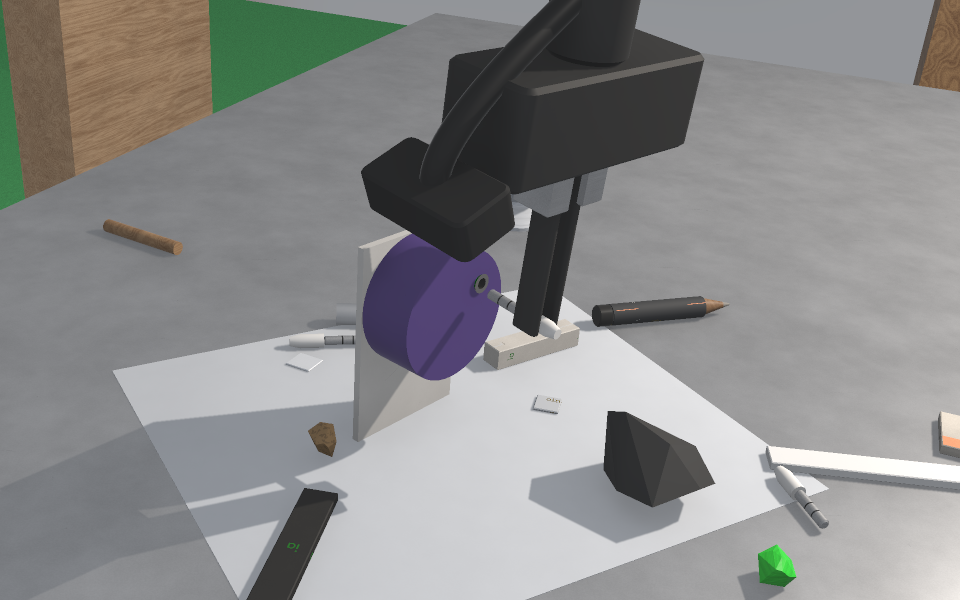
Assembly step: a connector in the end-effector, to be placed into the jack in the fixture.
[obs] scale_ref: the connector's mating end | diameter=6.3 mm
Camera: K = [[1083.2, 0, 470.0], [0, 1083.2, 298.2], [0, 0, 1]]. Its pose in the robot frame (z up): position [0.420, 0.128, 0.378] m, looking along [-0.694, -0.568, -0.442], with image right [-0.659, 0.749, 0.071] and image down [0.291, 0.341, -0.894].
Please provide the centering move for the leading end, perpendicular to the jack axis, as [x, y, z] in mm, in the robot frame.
[0.7, 0.0, 4.3]
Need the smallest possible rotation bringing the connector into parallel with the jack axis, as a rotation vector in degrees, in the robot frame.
[5, 0, 4]
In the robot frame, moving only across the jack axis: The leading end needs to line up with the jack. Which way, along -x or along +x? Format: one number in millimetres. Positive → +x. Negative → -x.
0.7
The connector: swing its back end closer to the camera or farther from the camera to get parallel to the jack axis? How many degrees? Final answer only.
farther, 1°
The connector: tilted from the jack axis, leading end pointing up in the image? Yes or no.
yes
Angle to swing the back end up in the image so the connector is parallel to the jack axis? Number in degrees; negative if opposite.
6
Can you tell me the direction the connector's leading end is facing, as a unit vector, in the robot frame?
[-0.07, -0.99, 0.08]
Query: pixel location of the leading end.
[490, 293]
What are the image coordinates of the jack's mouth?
[481, 283]
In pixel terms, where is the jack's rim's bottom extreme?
[479, 288]
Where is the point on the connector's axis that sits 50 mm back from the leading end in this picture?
[552, 331]
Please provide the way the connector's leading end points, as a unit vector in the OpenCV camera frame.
[-0.69, -0.43, 0.58]
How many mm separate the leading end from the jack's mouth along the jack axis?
6.3 mm
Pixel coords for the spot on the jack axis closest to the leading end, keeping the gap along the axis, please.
[490, 287]
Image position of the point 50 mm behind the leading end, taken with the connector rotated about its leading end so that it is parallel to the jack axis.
[557, 323]
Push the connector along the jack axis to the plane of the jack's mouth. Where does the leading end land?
[482, 289]
